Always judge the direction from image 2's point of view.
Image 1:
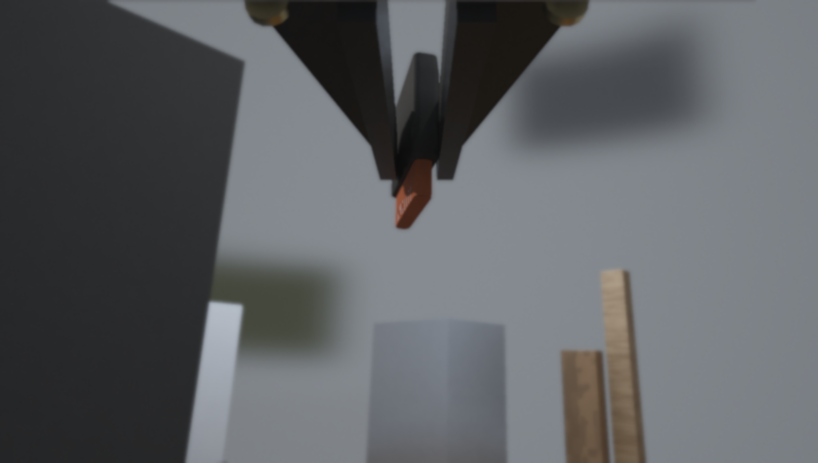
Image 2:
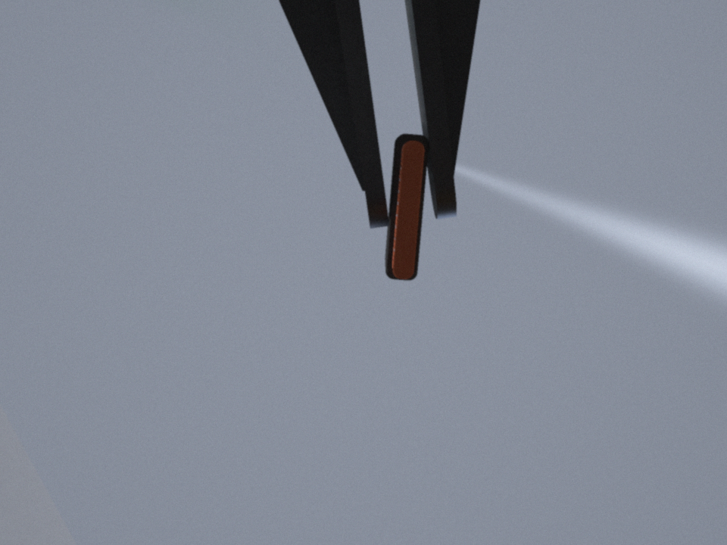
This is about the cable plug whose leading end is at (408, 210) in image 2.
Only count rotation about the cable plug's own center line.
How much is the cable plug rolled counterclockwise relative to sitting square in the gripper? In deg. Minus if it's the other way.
-12

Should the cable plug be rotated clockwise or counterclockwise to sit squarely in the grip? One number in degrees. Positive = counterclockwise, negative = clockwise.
12

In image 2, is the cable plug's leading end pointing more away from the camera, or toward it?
toward
